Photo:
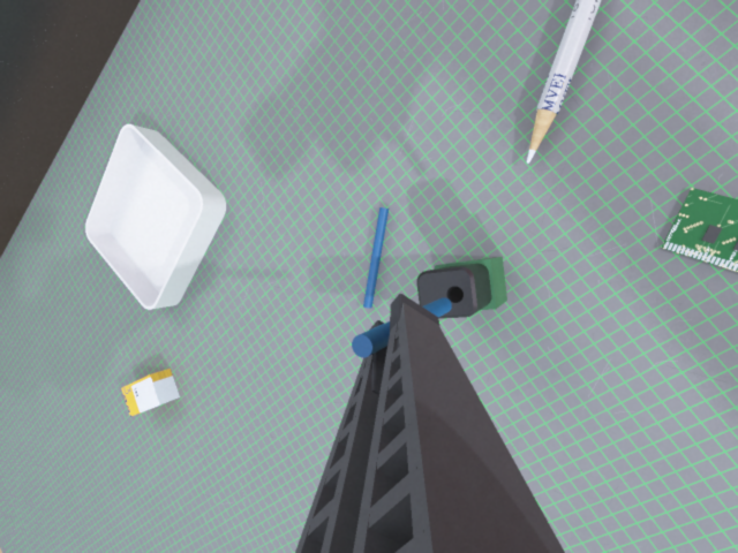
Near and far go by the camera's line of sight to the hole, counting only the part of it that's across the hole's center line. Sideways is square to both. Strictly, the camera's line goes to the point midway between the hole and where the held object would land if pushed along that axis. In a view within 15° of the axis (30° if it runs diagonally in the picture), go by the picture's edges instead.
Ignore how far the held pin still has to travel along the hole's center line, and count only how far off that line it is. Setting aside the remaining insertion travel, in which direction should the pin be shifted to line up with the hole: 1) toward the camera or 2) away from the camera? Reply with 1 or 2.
2
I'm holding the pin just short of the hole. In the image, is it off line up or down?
down
